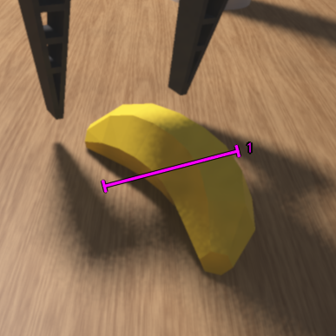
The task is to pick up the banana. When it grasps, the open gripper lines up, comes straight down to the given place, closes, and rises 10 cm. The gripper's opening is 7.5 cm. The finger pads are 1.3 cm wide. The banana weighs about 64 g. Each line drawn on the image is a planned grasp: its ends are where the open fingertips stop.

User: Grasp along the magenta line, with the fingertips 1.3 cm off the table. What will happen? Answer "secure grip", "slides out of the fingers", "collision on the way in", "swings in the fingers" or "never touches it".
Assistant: secure grip
